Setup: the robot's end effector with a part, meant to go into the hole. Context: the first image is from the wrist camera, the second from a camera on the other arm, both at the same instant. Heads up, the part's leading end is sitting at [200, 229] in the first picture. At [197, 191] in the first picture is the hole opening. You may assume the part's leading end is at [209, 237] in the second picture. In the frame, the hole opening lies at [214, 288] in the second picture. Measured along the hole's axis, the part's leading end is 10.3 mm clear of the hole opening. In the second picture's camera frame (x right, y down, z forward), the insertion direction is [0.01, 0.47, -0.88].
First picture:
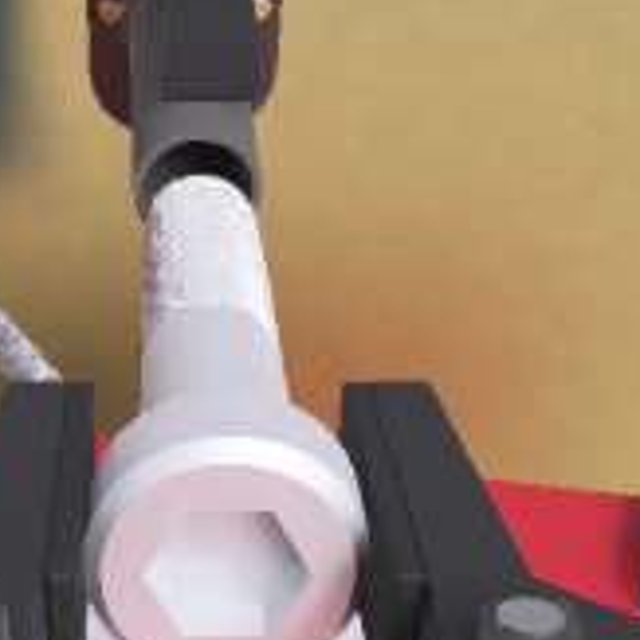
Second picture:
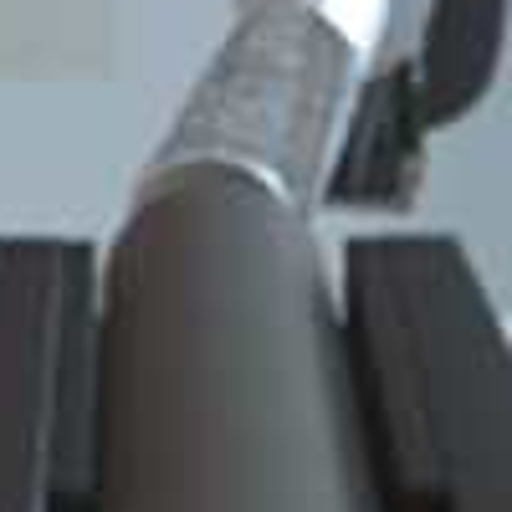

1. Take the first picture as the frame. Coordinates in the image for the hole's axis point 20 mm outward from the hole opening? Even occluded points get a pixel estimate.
[203, 265]
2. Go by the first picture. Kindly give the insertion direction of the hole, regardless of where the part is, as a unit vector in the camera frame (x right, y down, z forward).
[-0.01, -0.67, 0.74]
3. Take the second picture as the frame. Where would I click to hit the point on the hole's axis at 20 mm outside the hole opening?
[206, 195]
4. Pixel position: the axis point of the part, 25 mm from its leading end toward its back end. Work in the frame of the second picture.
[255, 142]
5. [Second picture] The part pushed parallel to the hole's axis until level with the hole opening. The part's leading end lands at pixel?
[213, 288]
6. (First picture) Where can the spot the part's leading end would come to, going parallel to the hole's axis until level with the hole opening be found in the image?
[197, 192]
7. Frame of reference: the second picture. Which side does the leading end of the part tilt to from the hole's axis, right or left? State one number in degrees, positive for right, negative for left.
-12
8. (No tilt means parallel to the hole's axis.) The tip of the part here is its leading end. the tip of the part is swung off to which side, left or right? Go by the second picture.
left
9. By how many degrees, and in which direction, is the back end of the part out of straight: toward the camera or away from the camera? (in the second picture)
2°, away from the camera
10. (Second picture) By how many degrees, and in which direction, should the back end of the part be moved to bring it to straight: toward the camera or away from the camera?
2°, toward the camera
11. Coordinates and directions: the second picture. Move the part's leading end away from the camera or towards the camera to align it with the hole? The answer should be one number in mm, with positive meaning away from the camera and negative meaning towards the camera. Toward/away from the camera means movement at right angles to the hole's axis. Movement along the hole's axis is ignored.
0.0
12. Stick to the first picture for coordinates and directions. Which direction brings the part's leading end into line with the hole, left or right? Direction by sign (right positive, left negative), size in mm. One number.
0.0
